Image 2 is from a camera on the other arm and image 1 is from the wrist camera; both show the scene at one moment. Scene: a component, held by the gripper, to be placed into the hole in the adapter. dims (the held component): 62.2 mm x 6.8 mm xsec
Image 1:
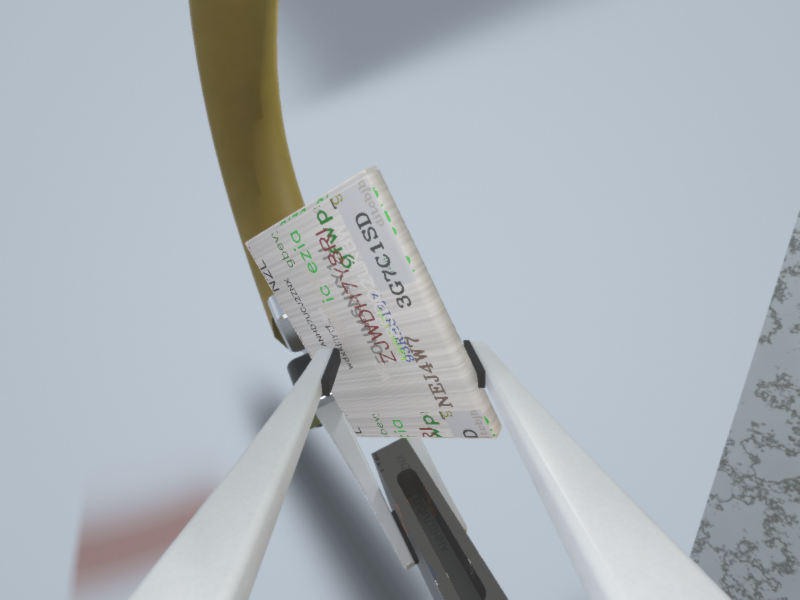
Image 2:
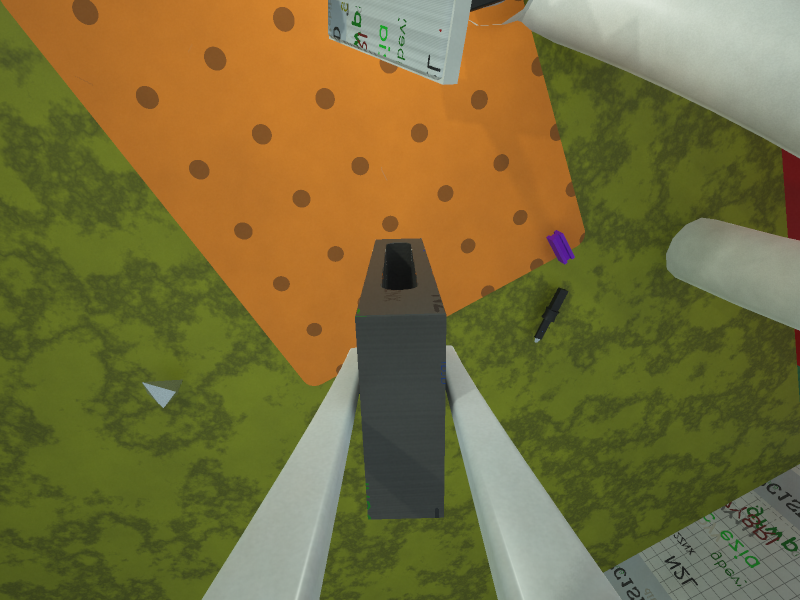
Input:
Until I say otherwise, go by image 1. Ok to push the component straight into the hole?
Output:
Not yet. Swing the component's rear end 12° right and 18° toward the camera, pivoting on its leading end. Turn it 35° clockwise, as seen from its rear end. Shift the component 0.40 cm left and 0.29 cm away from the camera. Then guide it straight in.

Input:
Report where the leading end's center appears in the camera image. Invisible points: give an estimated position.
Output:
[421, 433]

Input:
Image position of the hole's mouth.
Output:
[435, 527]

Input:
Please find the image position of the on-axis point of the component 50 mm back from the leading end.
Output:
[353, 306]

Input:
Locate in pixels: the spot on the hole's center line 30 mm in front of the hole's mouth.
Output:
[423, 484]

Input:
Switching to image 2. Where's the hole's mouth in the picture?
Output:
[398, 260]

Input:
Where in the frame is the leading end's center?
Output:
[383, 57]

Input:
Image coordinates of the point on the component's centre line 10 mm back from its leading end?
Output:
[386, 17]

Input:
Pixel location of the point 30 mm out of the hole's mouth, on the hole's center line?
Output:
[396, 167]

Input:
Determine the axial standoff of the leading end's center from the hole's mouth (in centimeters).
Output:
6.10 cm

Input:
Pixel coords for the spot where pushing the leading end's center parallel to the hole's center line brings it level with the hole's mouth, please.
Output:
[389, 258]

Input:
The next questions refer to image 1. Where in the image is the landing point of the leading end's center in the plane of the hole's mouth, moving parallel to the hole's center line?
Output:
[446, 531]
